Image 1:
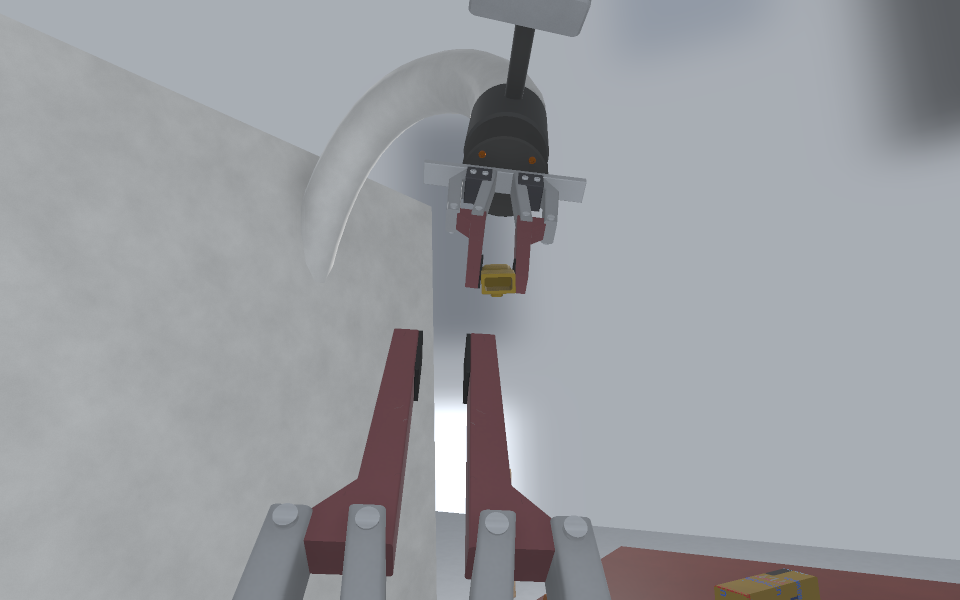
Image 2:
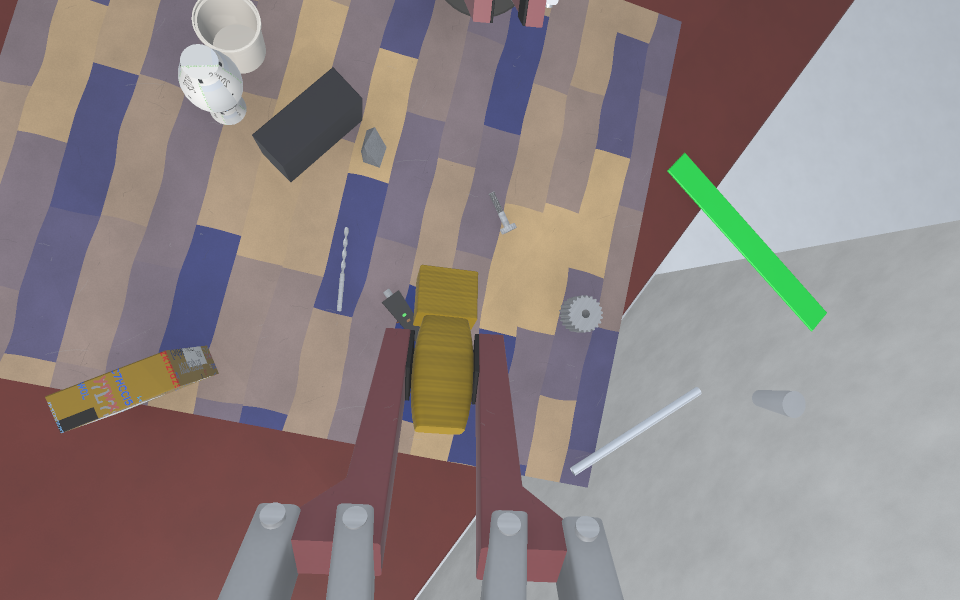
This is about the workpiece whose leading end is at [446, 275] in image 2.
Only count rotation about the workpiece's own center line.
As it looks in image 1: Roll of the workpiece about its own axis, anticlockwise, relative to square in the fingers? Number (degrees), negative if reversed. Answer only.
+8

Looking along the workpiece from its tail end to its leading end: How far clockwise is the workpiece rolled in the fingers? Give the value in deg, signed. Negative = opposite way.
+8

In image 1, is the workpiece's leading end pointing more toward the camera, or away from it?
toward

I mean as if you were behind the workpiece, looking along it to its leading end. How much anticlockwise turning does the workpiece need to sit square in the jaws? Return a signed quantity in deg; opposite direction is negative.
+8
